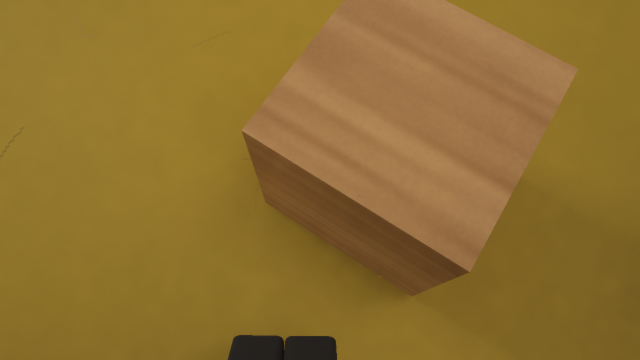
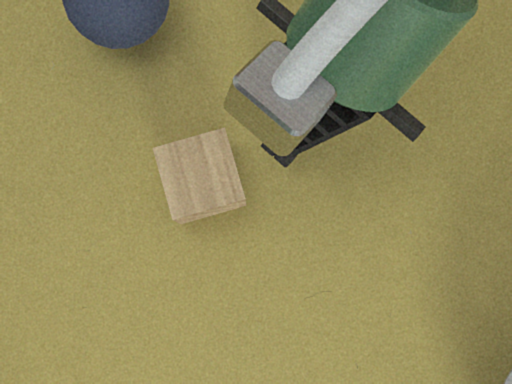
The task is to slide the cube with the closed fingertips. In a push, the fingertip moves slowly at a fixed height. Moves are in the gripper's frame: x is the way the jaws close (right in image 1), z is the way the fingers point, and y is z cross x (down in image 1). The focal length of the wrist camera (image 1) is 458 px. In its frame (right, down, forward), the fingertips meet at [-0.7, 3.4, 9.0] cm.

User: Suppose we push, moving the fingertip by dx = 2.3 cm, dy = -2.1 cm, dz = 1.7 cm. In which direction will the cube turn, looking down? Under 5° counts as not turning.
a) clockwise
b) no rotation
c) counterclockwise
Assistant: c

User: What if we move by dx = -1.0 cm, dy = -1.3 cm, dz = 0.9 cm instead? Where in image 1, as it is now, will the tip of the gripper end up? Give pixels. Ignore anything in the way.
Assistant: [237, 273]
